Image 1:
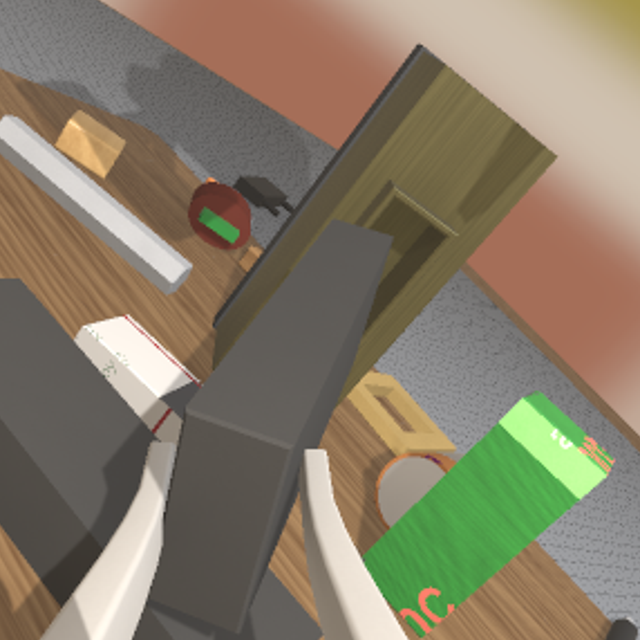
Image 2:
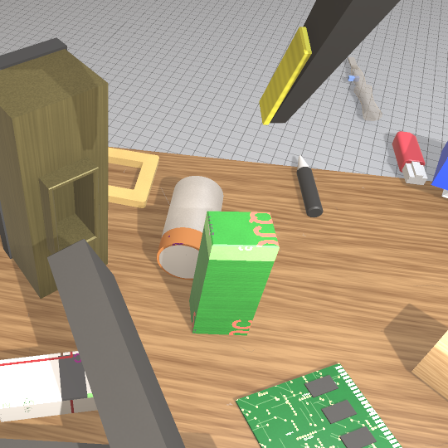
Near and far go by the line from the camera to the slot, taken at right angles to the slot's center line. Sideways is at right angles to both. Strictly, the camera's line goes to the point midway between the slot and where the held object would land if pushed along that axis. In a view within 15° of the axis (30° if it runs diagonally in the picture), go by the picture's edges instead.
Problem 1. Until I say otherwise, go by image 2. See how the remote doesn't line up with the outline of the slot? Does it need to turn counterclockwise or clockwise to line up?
clockwise

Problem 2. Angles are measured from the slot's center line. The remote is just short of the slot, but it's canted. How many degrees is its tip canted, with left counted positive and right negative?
-16°

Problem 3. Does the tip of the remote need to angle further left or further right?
Further left

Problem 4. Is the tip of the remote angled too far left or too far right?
Too far right

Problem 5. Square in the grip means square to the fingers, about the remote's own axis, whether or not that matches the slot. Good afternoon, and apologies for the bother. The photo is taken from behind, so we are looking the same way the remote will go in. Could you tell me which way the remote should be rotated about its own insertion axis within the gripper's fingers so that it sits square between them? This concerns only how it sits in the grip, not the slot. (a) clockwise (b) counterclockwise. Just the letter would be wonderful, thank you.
b

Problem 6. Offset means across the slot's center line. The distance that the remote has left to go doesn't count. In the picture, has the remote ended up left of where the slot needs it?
Yes
